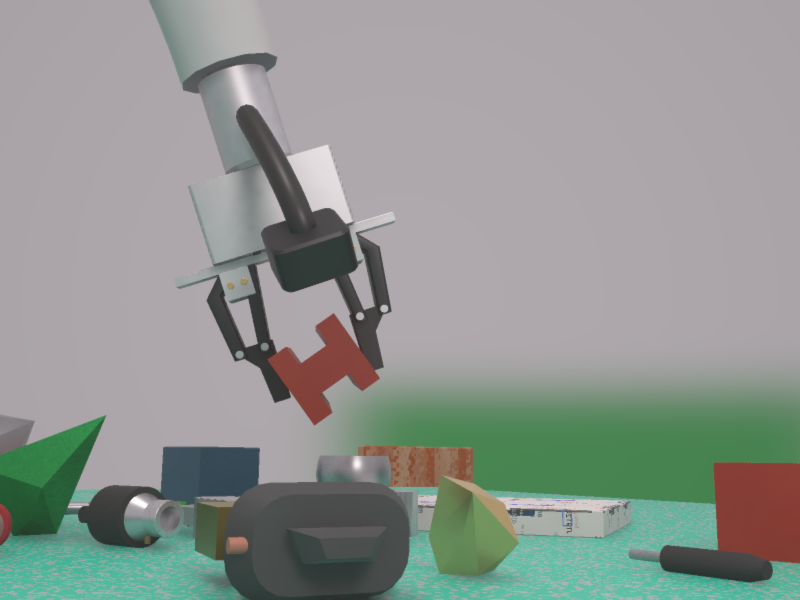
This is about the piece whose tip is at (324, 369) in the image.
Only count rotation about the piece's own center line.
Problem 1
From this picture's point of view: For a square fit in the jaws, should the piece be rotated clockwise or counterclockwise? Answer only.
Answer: clockwise
